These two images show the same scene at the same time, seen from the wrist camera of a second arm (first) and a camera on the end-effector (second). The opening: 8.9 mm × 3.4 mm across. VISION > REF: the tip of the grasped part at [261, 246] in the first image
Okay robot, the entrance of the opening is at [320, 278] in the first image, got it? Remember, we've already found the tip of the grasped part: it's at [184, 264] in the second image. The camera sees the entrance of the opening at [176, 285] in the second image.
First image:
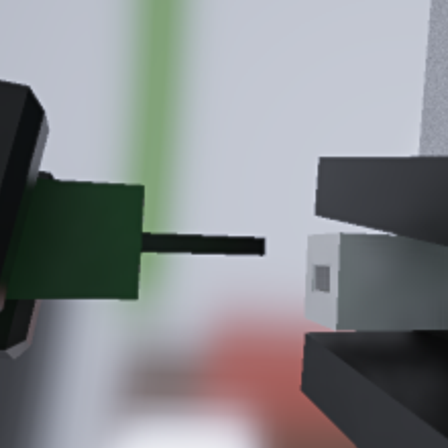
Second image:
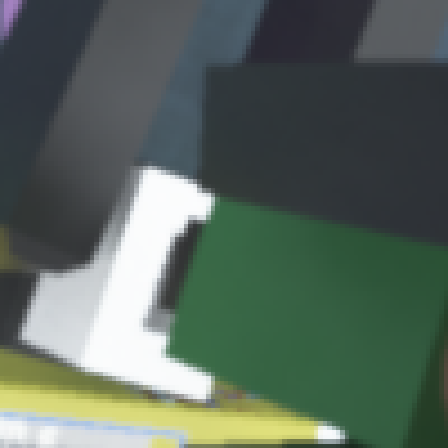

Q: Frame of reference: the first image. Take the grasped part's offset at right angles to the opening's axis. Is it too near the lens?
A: Yes

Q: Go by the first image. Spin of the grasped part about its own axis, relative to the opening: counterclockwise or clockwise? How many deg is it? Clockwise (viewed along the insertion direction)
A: counterclockwise, 0.2°

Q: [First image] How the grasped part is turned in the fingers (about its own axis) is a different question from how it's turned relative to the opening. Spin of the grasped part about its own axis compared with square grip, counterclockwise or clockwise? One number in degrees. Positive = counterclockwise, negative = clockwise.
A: -15.8
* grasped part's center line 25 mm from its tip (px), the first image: [43, 239]
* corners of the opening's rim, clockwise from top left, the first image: [313, 265], [329, 266], [328, 293], [312, 289]
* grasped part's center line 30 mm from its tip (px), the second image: [381, 322]
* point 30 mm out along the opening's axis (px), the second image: [355, 341]
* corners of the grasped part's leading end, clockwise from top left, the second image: [186, 214], [211, 222], [181, 315], [156, 307]
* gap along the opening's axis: 8.5 mm
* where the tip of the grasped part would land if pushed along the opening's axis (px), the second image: [142, 253]
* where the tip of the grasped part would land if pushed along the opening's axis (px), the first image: [325, 249]

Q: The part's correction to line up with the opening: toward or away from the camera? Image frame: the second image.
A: Away

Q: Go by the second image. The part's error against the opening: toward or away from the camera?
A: Toward
